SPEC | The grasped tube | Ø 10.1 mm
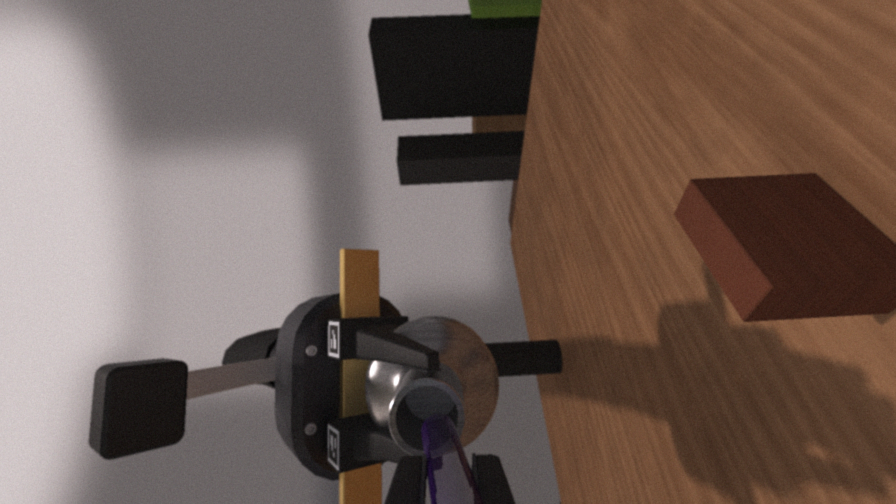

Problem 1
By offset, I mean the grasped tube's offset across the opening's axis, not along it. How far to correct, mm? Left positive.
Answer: 3.9 mm
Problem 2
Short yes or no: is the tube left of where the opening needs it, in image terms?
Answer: No
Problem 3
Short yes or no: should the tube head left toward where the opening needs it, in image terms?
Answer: Yes
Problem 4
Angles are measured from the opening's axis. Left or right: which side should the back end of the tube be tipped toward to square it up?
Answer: Left
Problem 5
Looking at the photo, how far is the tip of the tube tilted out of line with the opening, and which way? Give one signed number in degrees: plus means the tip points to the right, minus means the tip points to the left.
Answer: -6°
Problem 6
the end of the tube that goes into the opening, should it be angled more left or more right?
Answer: right
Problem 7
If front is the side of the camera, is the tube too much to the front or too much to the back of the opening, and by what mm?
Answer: Too much to the back, 0.9 mm.
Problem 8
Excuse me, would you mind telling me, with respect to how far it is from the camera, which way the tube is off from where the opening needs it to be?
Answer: Too far from the camera
